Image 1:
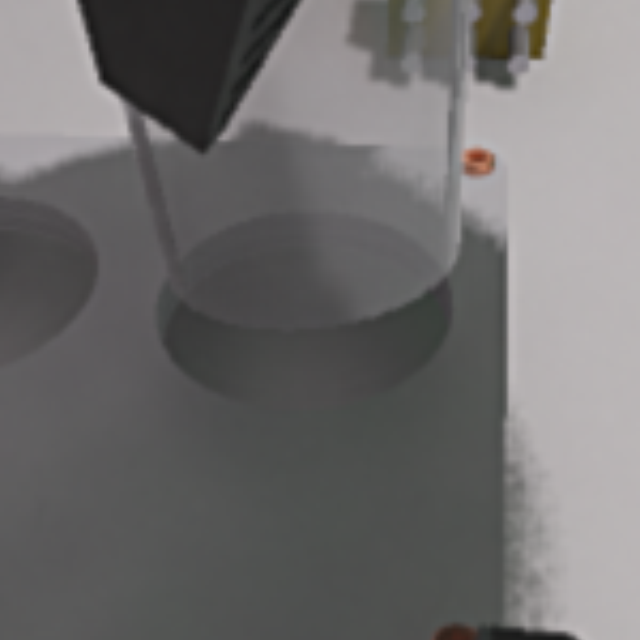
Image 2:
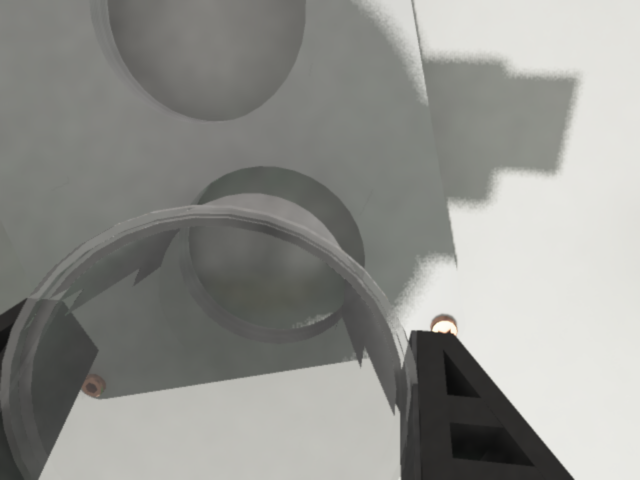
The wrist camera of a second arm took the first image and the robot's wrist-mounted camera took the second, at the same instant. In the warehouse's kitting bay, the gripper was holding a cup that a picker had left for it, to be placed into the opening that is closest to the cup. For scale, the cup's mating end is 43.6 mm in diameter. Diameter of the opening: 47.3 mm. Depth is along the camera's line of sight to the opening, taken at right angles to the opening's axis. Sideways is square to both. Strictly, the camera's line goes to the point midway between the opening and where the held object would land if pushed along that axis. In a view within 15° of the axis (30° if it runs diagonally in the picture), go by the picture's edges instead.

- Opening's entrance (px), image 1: [302, 301]
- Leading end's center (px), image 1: [310, 249]
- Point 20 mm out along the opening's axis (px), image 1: [298, 196]
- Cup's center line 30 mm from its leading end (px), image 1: [289, 47]
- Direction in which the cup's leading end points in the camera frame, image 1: [0.13, 0.78, 0.61]
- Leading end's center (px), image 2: [253, 289]
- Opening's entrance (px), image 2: [269, 260]
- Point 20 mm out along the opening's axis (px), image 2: [250, 295]
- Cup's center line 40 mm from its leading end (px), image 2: [226, 374]
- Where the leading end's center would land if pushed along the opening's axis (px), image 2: [264, 268]
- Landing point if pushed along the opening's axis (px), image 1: [313, 309]
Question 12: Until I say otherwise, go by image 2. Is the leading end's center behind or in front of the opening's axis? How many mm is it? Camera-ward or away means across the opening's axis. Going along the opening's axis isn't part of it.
Behind, 2.7 mm
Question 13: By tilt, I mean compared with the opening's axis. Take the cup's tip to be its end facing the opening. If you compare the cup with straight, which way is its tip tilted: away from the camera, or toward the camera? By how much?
Away from the camera, 10 degrees
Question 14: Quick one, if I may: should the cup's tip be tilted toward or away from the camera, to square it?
Toward
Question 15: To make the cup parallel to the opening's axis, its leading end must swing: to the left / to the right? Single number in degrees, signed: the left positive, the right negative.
-4
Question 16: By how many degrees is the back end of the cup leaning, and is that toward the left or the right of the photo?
4°, toward the right.
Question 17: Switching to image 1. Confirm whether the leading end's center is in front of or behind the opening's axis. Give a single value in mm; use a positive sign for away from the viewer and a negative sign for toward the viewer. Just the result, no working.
-2.2
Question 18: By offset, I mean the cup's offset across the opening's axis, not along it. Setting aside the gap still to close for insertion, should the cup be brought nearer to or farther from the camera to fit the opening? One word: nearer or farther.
farther
